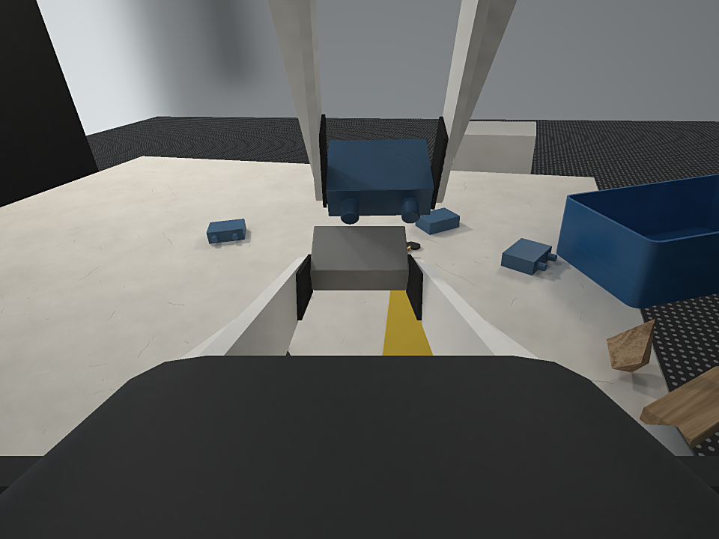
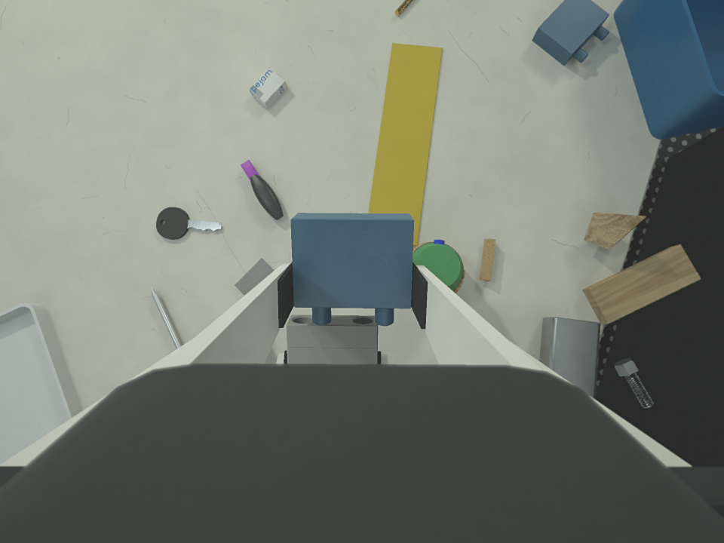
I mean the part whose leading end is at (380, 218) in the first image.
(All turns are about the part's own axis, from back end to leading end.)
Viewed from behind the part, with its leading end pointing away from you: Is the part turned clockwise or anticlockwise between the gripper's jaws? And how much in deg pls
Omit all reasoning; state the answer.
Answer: 2° clockwise

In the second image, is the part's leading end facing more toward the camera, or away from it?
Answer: away
